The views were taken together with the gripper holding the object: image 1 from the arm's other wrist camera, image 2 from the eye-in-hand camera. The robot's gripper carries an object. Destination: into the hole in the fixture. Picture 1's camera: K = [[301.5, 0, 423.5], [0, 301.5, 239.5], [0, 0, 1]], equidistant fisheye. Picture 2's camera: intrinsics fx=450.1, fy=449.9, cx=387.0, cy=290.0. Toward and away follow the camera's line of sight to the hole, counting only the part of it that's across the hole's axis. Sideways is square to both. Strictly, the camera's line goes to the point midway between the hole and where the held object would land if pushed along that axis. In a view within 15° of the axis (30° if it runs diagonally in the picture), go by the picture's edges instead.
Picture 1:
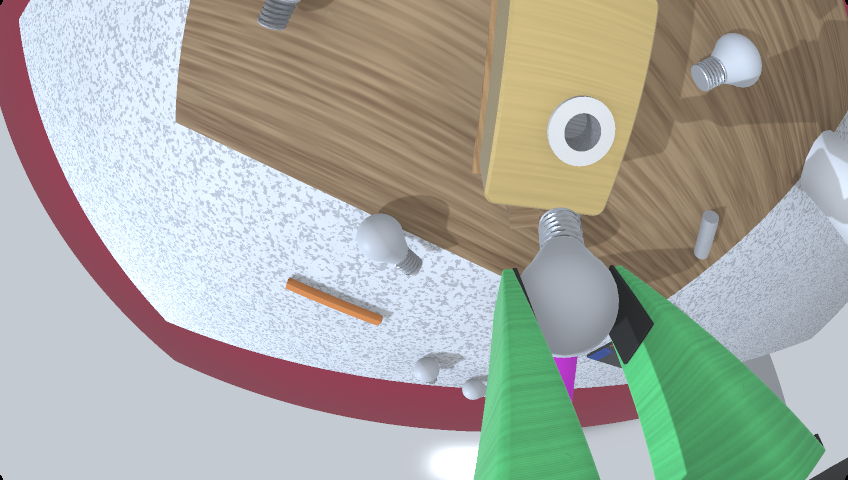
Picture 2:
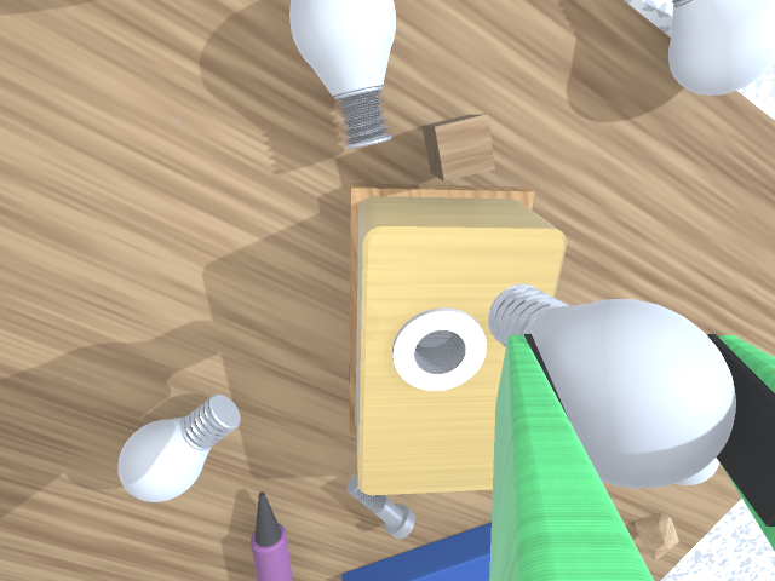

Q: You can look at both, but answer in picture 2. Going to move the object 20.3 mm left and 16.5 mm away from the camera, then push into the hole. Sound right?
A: No. Swing the object's tail end 11° left, pivoting on its leading end. Then make that move, and guide it straight in.
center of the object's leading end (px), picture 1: (559, 223)
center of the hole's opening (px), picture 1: (583, 132)
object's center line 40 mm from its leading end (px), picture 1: (566, 336)
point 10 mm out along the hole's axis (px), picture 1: (594, 143)
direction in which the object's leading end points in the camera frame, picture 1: [0.26, -0.68, 0.69]
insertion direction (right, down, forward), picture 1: [0.09, -0.63, 0.77]
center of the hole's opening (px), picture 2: (440, 352)
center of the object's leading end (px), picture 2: (516, 313)
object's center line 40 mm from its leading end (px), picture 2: (674, 427)
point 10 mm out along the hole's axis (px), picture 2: (447, 374)
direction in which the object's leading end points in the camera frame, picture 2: [-0.26, -0.32, 0.91]
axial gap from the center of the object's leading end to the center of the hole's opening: 22.6 mm
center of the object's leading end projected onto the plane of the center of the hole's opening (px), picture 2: (485, 271)
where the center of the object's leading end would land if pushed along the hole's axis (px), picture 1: (543, 188)
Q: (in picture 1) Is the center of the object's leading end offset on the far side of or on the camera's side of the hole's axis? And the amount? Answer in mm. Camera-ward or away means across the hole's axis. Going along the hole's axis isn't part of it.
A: far side, 9.0 mm
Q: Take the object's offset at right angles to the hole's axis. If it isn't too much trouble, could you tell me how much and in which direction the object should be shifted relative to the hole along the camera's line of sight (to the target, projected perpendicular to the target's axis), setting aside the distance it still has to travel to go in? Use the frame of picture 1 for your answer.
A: 9.0 mm toward the camera
